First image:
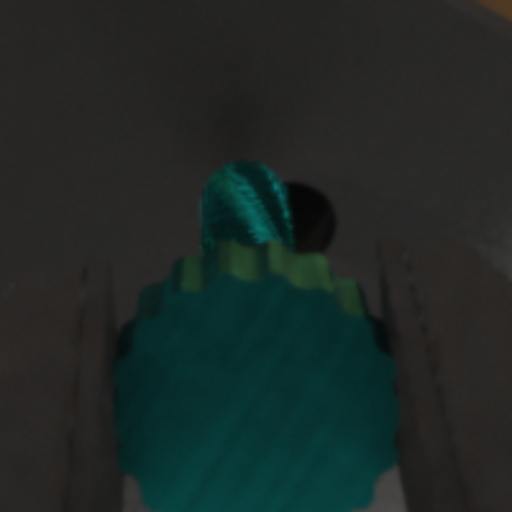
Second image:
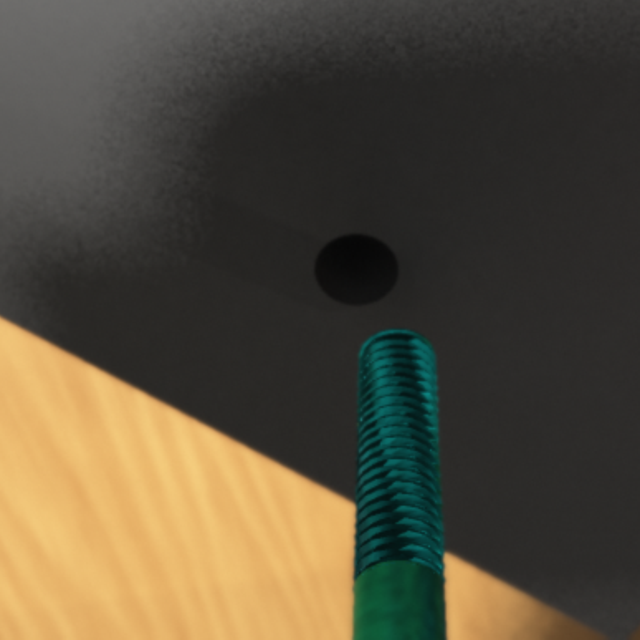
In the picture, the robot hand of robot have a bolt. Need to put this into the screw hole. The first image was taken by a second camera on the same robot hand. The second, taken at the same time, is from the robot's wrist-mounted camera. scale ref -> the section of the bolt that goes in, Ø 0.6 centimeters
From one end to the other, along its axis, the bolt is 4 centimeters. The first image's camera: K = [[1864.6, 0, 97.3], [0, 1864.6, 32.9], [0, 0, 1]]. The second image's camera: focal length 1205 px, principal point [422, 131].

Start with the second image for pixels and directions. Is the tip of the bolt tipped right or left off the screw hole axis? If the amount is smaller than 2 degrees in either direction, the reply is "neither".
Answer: neither
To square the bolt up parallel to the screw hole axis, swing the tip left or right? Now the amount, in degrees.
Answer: 1 degree right
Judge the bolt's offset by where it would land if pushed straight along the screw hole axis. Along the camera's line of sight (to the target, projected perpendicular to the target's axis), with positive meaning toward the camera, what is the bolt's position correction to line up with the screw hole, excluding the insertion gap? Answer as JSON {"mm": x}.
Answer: {"mm": 4.3}
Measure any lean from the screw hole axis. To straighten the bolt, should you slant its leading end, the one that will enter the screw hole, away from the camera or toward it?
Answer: away
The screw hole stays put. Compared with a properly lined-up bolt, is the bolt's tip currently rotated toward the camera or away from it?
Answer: The tip is rotated 9° toward the camera.
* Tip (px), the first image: [244, 200]
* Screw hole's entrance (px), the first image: [290, 224]
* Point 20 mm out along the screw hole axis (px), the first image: [308, 356]
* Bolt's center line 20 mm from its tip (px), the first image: [248, 287]
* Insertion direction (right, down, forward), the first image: [0.04, -0.32, 0.95]
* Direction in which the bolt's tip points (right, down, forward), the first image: [0.06, -0.17, 0.98]
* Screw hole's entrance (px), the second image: [356, 270]
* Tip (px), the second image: [397, 354]
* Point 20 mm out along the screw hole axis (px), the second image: [346, 438]
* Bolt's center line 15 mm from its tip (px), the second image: [398, 516]
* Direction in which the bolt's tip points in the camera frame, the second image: [-0.02, -0.57, 0.82]
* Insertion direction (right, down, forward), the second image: [-0.02, -0.44, 0.90]
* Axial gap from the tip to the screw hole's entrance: 5.0 mm
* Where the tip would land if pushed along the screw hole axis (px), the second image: [397, 316]
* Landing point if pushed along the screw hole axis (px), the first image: [242, 171]
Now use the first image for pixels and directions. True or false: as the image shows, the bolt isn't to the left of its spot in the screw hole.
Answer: False
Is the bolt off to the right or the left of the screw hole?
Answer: It's off to the left.
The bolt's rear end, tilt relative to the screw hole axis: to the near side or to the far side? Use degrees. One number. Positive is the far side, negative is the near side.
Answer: -9
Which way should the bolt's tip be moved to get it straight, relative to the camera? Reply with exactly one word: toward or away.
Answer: toward
